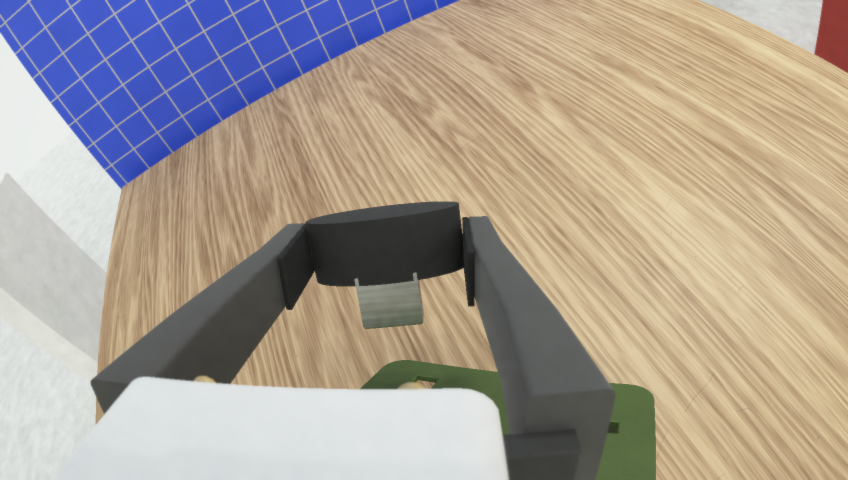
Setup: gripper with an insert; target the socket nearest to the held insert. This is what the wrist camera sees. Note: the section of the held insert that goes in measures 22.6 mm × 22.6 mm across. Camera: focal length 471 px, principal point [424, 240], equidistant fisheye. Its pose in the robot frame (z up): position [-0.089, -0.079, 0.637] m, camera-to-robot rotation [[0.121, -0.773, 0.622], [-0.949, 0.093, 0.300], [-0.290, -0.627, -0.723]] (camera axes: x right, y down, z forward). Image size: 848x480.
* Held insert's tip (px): [396, 314]
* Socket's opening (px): [417, 389]
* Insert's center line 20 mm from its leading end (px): [388, 267]
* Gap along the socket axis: 33.6 mm
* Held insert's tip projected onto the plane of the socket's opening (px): [402, 388]
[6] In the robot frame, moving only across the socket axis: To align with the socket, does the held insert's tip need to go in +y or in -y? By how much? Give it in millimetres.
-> 6.2 mm -y
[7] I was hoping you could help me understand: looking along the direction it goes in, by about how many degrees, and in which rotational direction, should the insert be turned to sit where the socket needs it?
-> 21° clockwise
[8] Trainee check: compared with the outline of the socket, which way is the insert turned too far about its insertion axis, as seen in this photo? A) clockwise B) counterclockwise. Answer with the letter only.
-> B
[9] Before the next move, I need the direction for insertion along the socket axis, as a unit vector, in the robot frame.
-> [-0.61, 0.10, -0.79]
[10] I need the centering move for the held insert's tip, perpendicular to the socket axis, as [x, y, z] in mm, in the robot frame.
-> [-0.3, -6.2, -0.6]
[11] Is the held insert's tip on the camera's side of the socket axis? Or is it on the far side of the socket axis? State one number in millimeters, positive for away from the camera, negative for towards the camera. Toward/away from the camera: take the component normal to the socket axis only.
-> 2.0
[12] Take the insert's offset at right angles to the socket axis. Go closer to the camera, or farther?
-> Closer.
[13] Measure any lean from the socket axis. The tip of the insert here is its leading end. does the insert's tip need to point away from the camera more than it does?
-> no
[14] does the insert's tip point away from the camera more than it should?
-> yes
